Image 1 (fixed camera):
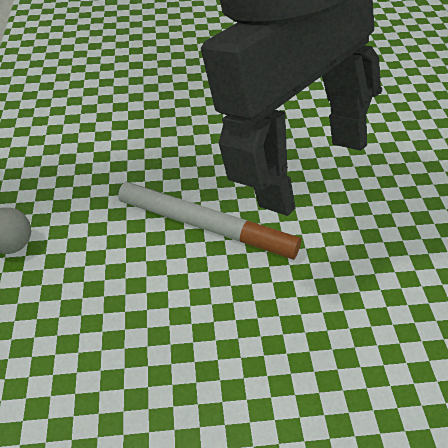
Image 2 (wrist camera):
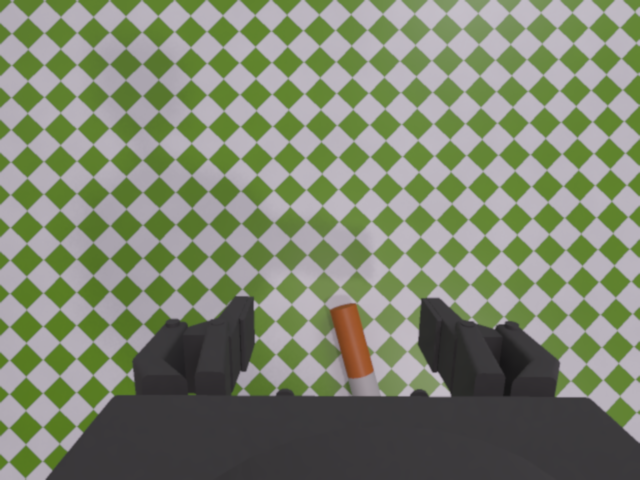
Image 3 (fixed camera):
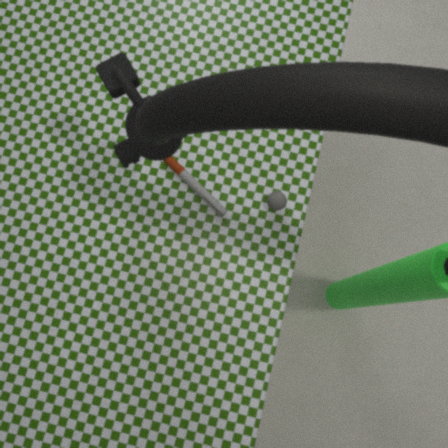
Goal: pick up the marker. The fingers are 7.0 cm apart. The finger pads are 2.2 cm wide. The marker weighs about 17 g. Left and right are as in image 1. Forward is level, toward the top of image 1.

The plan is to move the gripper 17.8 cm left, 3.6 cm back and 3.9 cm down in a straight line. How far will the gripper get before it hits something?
All the way
